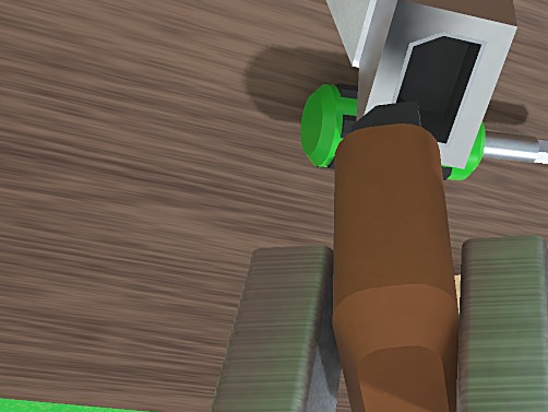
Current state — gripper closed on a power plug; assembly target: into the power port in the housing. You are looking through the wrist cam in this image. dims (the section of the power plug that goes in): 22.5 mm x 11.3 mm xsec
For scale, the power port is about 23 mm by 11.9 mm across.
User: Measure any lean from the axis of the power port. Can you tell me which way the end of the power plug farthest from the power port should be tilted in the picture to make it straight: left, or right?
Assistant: Left
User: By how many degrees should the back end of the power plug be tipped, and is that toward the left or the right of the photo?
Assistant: 2°, toward the left.
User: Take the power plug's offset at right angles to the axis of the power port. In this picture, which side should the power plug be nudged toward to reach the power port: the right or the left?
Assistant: It should be nudged toward the right.
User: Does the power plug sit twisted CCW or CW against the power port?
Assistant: It sits twisted 21° CCW.
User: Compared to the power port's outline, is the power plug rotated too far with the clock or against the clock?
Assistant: against
